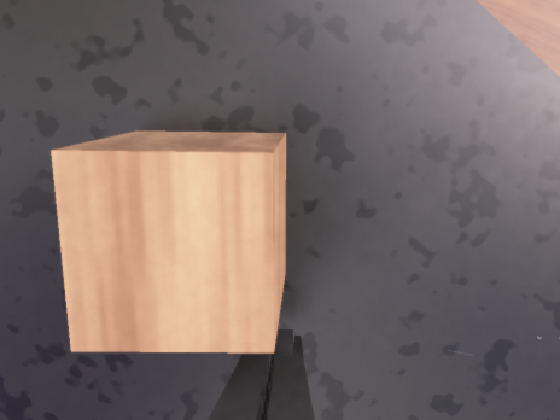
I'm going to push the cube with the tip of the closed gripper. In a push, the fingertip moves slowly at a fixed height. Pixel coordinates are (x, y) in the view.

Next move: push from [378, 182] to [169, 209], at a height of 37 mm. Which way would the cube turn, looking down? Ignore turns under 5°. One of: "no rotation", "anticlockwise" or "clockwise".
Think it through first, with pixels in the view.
In the view, it goes mostly left.
The center of mass is at [195, 225]. Projected to the push's height, it's at [180, 242].
The push's line passes above the center of mass.
Pushing left, above the center of mass, turns it counterclockwise.
Answer: anticlockwise
